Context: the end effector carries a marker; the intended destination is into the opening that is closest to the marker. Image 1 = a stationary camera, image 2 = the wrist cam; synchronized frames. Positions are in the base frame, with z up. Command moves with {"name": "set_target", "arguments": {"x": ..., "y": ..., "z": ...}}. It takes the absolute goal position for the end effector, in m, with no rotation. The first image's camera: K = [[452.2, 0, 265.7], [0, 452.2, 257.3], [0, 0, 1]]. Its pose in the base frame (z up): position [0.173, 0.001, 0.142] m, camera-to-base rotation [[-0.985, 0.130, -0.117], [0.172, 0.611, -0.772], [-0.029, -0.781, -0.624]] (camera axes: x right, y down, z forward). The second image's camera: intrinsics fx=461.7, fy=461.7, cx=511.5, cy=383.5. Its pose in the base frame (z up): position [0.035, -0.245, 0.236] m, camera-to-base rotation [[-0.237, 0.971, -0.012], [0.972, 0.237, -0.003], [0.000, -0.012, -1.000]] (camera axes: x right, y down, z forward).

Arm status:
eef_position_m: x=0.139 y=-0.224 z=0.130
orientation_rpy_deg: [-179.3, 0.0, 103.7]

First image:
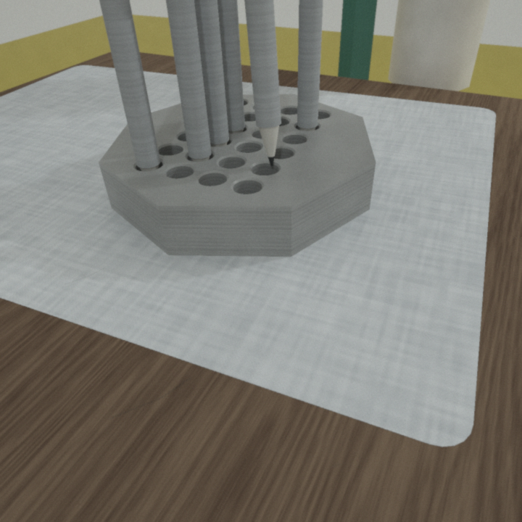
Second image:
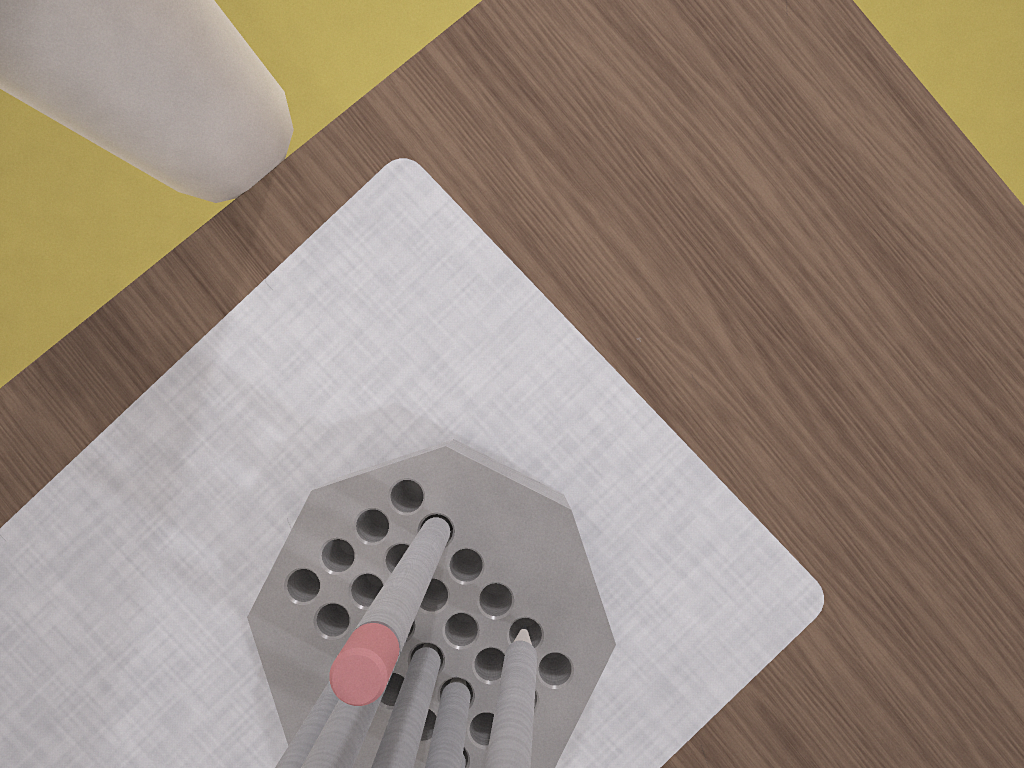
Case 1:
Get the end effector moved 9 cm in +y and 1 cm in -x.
{"name": "set_target", "arguments": {"x": 0.129, "y": -0.134, "z": 0.130}}
